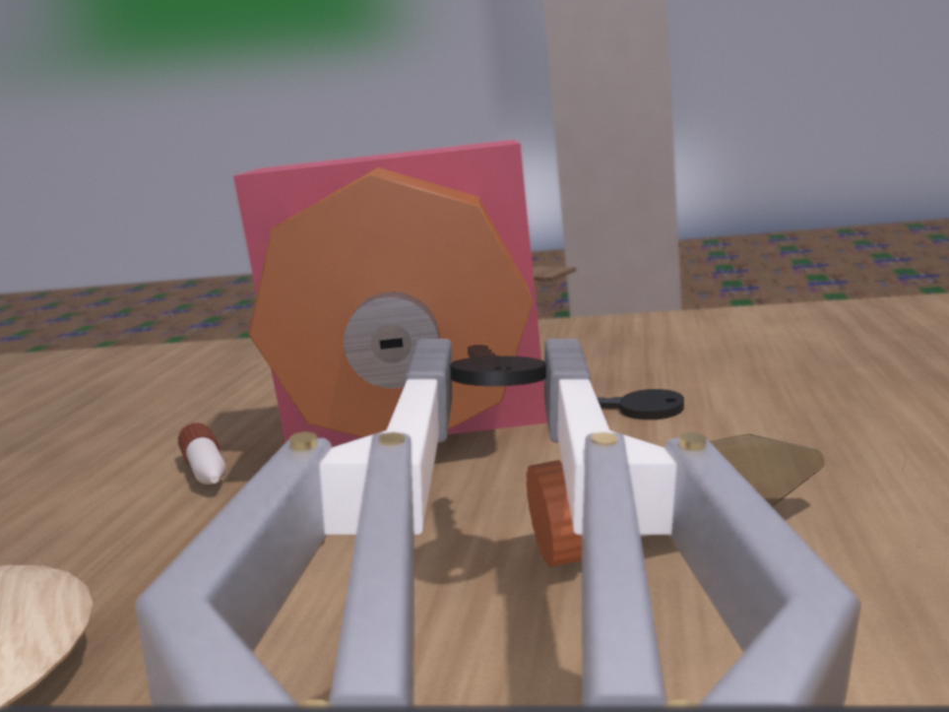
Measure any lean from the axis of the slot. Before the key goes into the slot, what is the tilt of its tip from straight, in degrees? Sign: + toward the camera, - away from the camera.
-9°

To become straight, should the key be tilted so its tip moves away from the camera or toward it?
It should be tilted so its tip moves toward the camera.

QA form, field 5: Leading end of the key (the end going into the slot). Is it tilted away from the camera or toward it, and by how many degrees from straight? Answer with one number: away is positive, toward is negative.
9°

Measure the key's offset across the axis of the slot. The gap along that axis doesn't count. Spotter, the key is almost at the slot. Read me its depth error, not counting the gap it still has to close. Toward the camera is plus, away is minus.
+8.2 mm

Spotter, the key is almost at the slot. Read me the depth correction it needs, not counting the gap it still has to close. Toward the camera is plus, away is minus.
-8.2 mm

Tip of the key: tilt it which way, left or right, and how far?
6° to the right

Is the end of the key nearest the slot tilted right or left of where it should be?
left

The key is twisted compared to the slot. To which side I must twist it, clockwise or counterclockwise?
Counterclockwise

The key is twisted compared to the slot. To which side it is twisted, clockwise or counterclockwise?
Clockwise

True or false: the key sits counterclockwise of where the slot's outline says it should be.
False.

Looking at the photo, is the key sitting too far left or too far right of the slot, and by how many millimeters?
Too far right, 24.8 mm

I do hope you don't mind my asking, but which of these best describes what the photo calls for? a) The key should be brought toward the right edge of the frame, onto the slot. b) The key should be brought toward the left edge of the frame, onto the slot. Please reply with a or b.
b
